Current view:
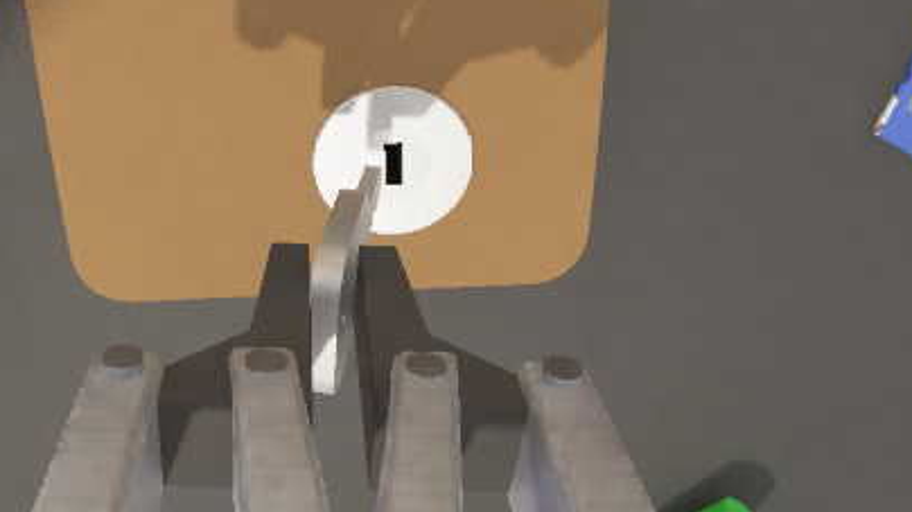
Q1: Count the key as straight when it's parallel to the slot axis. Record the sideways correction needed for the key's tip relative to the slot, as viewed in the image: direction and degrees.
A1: Left, 13°
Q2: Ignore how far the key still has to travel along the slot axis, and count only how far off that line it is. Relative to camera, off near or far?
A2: Near
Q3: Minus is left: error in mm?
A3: -4 mm
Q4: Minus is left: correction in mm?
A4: 4 mm
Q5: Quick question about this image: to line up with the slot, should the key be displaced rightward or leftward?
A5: It should be displaced rightward.
